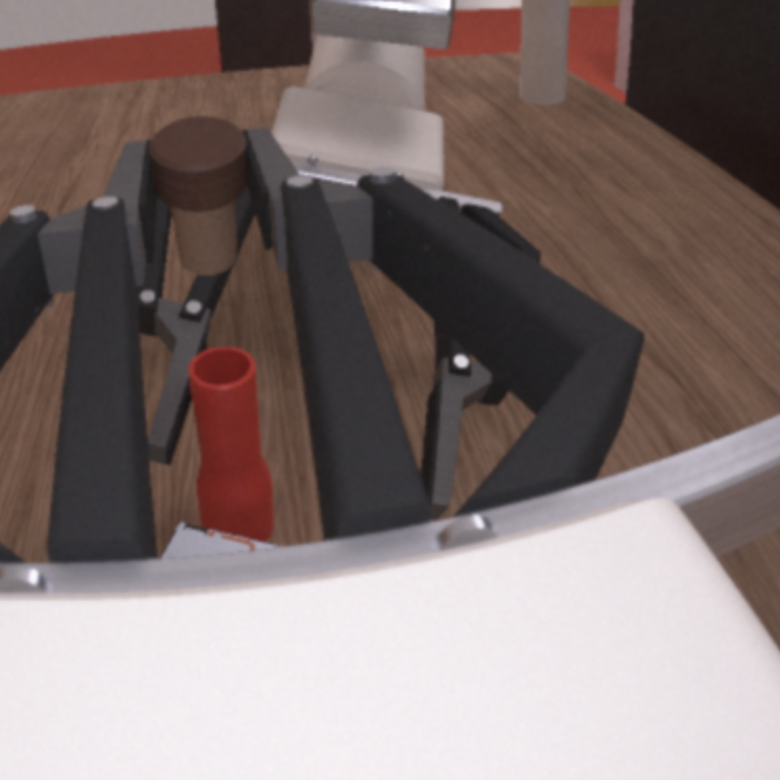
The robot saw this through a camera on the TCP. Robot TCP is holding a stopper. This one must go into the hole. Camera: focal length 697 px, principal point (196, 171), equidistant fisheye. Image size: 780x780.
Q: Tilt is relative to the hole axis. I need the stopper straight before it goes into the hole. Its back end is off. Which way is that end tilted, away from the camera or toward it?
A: Toward the camera.

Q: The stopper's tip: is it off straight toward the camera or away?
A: Away, by 13°.

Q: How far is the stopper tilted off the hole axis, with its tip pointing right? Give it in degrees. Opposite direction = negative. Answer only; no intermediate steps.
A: -1

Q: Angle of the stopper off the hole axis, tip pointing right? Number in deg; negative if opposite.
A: -1

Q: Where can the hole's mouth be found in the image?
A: (221, 366)

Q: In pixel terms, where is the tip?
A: (207, 254)

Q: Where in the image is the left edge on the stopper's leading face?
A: (179, 257)

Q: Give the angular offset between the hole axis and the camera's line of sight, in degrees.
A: 51°

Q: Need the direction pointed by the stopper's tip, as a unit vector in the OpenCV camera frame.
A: [0.08, 0.81, 0.59]

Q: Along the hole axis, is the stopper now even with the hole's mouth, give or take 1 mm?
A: no

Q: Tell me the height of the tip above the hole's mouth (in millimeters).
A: 37 mm

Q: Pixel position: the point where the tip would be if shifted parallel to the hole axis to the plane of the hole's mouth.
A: (219, 368)
